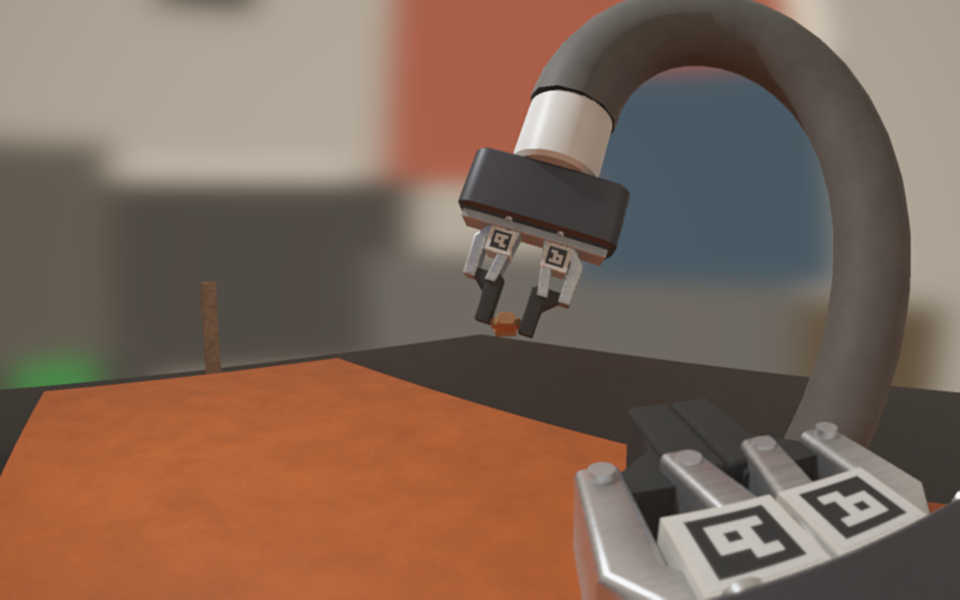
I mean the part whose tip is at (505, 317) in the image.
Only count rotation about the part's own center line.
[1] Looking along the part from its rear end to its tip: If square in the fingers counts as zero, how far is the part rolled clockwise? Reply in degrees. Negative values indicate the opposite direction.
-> 18
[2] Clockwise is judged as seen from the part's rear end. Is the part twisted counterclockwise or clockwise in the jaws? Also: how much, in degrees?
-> clockwise, 18°
